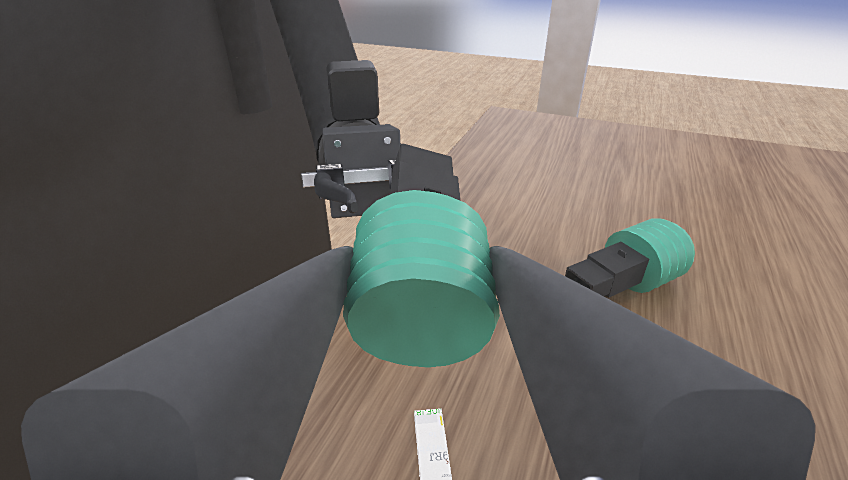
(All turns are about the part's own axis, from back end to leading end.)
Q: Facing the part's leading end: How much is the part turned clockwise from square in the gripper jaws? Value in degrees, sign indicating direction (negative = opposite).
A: -17
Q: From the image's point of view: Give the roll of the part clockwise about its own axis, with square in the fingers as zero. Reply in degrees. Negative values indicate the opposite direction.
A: 17
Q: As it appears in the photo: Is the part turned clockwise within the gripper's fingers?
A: yes
